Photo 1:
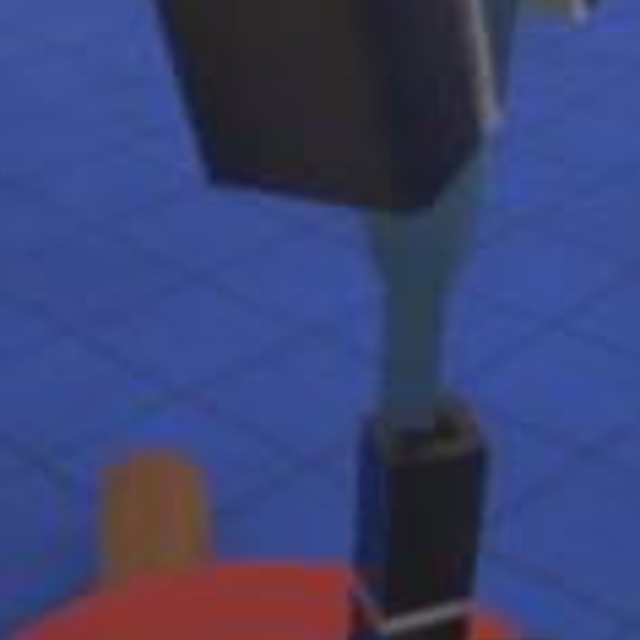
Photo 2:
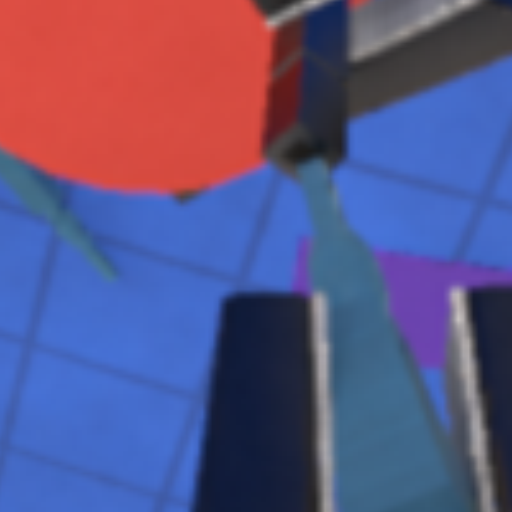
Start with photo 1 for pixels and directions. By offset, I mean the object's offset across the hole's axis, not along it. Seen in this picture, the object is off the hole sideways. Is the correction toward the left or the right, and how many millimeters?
Toward the right, 1 mm
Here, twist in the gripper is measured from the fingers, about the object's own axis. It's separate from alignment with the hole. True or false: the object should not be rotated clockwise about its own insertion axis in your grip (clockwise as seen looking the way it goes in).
False
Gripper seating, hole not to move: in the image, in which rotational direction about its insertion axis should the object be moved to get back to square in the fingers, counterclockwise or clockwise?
Clockwise
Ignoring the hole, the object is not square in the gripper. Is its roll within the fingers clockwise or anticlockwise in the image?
Anticlockwise
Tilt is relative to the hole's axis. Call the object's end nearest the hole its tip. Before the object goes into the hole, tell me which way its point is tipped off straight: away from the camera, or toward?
Away
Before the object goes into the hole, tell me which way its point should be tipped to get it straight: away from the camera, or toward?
Toward
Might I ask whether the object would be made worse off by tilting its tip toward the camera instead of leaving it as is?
No
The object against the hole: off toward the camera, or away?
toward the camera
